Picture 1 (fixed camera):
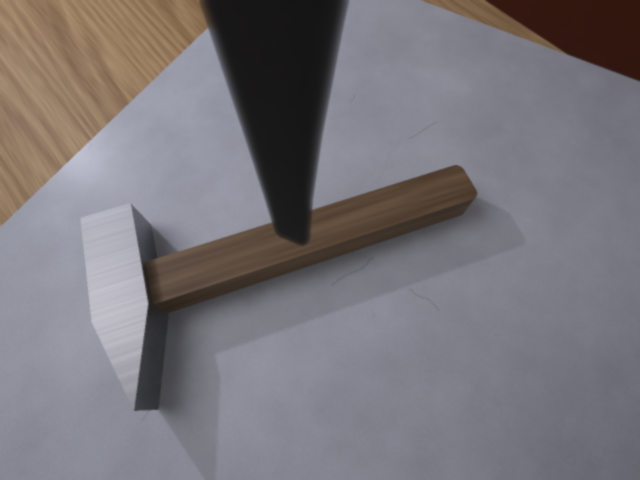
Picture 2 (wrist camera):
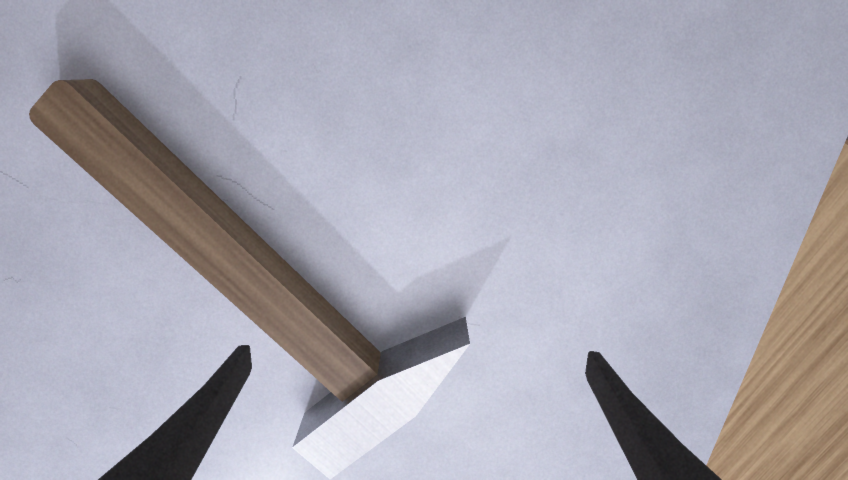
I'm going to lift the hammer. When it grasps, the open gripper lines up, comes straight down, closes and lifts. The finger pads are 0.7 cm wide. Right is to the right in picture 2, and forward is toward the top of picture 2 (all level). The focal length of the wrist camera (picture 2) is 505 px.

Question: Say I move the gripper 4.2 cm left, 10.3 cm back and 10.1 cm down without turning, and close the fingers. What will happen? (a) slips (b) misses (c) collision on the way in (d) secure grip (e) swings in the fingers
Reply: a

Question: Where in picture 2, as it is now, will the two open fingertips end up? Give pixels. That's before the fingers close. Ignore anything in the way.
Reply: (256, 431) and (407, 434)

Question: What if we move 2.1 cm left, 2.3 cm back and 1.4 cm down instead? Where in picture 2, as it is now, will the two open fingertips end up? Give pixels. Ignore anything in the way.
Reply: (194, 407) and (475, 412)

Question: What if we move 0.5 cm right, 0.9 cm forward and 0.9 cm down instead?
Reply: (284, 301) and (603, 307)

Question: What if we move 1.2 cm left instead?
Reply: (194, 356) and (530, 363)

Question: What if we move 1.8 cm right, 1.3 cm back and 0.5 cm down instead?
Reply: (344, 396) and (654, 402)

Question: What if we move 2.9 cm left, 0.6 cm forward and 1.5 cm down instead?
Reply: (144, 299) and (443, 305)

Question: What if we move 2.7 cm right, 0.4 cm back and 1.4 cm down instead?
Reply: (386, 338) and (680, 344)

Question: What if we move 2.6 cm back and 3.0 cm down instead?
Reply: (296, 379) and (544, 383)

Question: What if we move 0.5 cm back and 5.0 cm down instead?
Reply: (304, 283) and (534, 287)
